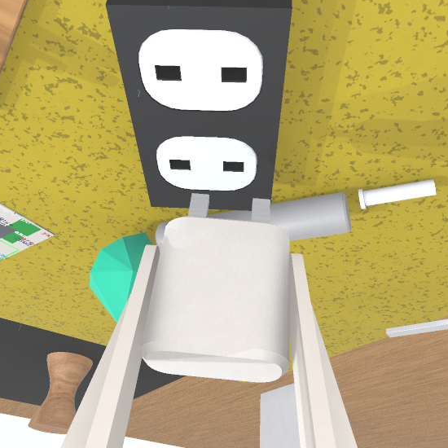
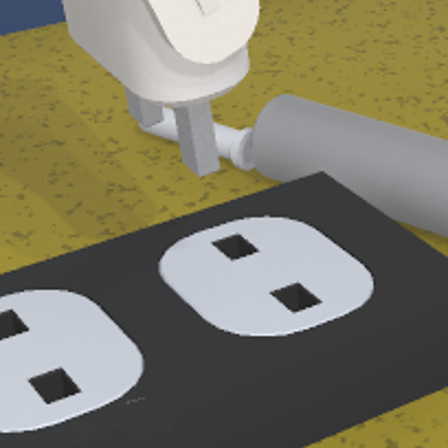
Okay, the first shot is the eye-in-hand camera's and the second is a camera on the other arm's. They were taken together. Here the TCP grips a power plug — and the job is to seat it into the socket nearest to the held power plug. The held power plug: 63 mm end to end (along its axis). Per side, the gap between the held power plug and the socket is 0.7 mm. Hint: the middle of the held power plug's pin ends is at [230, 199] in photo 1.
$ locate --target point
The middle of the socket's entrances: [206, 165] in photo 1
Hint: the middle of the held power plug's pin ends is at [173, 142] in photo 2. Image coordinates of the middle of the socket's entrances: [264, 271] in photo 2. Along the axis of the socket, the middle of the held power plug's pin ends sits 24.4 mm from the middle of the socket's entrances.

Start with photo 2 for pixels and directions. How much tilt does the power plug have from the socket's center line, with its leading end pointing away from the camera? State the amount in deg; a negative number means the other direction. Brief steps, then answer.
If it were straight, the power plug would be seen about 65° from end-on
It's seen about 61° from end-on
Its back end leans 65 - 61 = 4° closer to the camera, so its leading end points farther from the camera
Answer: 4
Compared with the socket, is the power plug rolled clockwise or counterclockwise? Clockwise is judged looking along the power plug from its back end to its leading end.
clockwise
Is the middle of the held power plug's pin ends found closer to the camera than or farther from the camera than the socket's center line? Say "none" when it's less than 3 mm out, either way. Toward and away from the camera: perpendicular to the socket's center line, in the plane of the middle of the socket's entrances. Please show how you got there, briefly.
Photo 2: leading end at [173, 142], socket at [264, 271]
Photo 1: leading end at [230, 199], socket at [206, 165]
Let g be the gap along the axis, d the offset away from photo 2's camera, and s the offset to the right in photo 2
s ≈ -14.1 mm
In photo 2 it looks 23.5 mm out along the axis: 0.86 g + 0.51 d + 0.02 s = 23.5
In photo 1 it looks 10.0 mm across the axis (right is positive): 0.94 d - 0.34 s = 10.0
Solving: g = 24.4 mm, d = 5.5 mm
Answer: farther
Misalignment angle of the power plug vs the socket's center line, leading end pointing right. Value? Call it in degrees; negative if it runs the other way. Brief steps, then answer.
Leading end at [173, 142]
20 mm back along its center line: [154, 36]
If it were straight, that would be at [161, 33]
The difference has a component of 7.2 px left
At about 6.04 px/mm, that's 7.2 / 6.04 = 1.2 mm
Its back end leans asin(1.2 / 20) = 3° that way, so its leading end points right
Answer: 3
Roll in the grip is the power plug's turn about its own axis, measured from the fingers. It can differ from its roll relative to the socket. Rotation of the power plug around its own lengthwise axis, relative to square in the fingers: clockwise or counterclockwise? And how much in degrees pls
counterclockwise, 1°
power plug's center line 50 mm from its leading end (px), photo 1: [217, 323]
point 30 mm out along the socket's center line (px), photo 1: [200, 226]
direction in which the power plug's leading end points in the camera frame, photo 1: [0.09, -0.76, 0.64]
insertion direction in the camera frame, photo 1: [0.06, -0.81, 0.58]
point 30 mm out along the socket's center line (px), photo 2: [254, 120]
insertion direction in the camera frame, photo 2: [0.03, 0.81, 0.58]
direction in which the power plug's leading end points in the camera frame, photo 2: [0.09, 0.77, 0.63]
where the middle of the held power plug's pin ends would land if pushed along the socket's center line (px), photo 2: [186, 262]
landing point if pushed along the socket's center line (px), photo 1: [234, 149]
